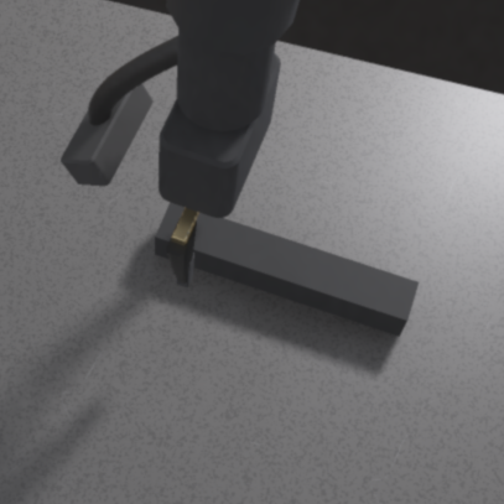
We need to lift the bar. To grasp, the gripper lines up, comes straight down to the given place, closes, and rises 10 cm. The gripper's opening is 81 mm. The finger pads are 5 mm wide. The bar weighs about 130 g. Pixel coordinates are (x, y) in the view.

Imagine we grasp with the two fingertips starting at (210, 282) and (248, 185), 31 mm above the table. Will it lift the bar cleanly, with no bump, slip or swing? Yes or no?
No
